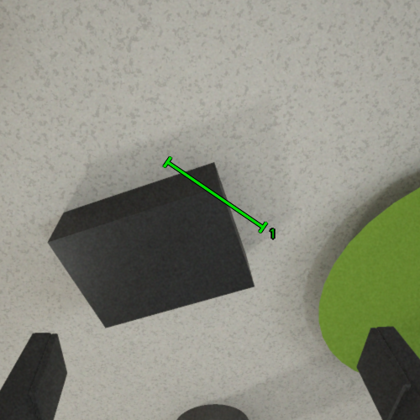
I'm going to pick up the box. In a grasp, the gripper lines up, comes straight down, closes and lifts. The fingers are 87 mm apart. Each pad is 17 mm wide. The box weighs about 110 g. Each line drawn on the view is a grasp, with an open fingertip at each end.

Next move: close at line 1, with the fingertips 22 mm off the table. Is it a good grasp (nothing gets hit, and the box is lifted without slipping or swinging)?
No.
